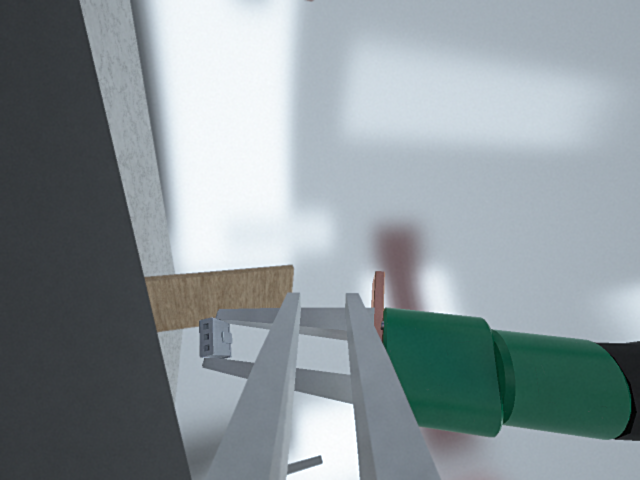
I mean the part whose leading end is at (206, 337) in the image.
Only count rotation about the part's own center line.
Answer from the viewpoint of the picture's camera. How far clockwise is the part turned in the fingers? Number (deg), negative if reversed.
-18
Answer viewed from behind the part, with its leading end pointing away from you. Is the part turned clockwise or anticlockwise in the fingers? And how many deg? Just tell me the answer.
18° clockwise
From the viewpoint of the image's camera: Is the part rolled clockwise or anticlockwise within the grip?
Anticlockwise
